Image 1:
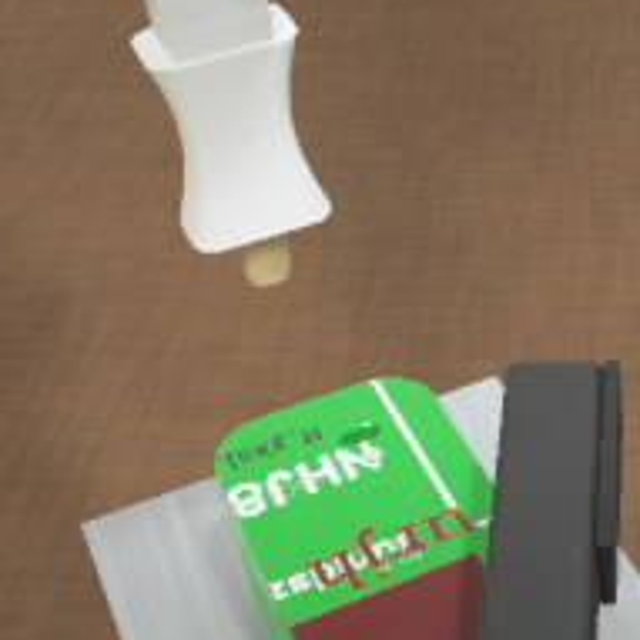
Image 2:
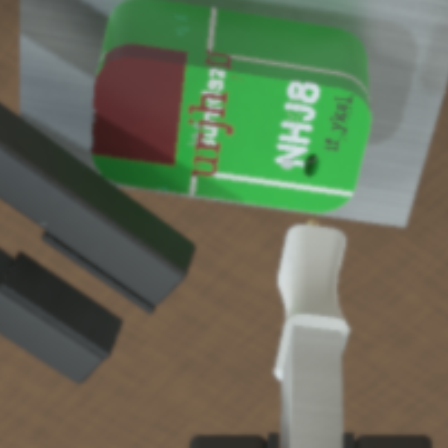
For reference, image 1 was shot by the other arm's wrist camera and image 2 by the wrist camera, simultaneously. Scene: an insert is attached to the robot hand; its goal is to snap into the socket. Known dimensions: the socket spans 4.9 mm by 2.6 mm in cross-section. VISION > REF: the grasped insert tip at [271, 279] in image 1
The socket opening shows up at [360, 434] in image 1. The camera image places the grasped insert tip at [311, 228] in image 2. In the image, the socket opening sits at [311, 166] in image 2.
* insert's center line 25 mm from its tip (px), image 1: [220, 59]
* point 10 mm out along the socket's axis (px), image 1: [346, 366]
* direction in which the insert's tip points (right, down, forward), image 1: [0.02, 0.78, 0.63]
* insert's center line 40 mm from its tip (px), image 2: [311, 417]
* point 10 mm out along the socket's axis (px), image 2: [311, 201]
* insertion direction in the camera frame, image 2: [0.00, -0.73, 0.68]
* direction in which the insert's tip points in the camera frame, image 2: [0.00, -0.73, 0.68]
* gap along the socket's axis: 25 mm
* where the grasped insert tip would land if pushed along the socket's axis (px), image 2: [311, 137]
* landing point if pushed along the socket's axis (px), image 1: [313, 457]

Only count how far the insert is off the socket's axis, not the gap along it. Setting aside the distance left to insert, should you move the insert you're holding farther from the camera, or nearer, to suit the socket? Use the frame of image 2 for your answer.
Farther

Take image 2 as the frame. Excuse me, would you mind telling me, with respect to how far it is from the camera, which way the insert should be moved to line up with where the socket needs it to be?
Farther from the camera

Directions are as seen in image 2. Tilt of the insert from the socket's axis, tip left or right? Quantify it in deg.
0 degrees
